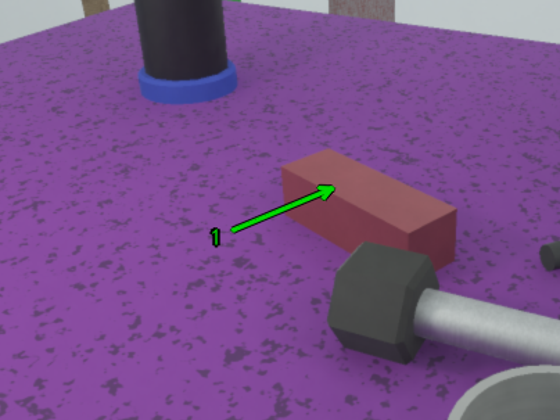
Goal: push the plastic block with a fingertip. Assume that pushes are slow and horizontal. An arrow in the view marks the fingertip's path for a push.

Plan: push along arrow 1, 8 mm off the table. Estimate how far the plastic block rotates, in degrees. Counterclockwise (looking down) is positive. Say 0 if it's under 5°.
-46
